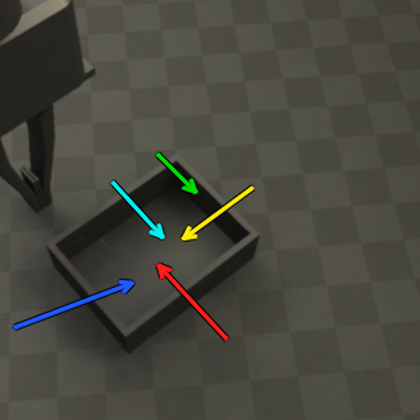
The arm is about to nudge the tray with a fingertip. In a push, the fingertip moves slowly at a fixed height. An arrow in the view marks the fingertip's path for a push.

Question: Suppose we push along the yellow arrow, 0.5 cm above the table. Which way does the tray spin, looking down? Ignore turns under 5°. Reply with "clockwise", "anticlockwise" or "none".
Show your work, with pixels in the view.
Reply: The push goes from [251, 188] to [183, 238].
In the view, it goes mostly left.
The center of mass is at [153, 254]. Projected to the push's height, it's at [154, 258].
The push's line passes through the center of mass.
Pushing left, through the center of mass, slides it with almost no turn.
Answer: none
